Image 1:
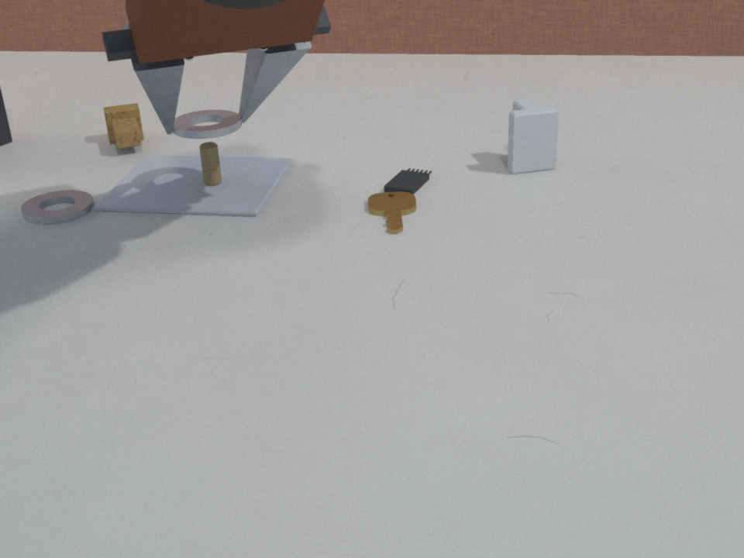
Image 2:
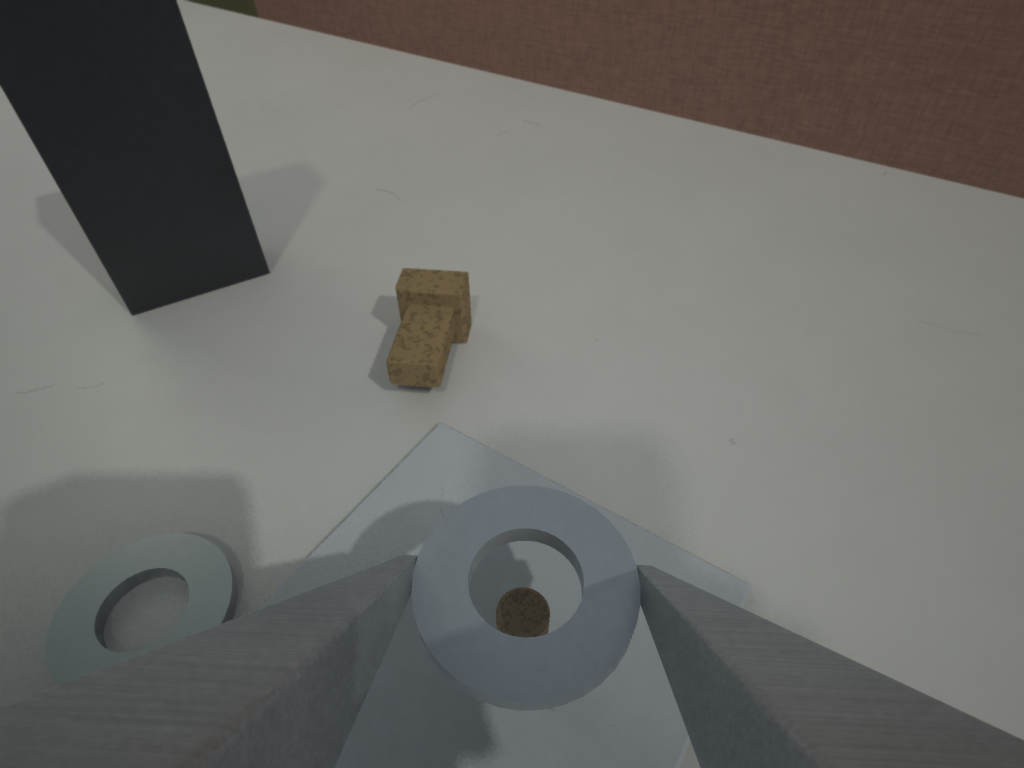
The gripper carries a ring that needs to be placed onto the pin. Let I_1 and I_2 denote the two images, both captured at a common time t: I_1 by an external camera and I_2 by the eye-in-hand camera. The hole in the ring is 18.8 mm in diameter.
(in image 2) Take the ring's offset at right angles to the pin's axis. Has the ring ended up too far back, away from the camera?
No
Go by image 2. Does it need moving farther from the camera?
Yes.
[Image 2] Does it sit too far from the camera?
No.
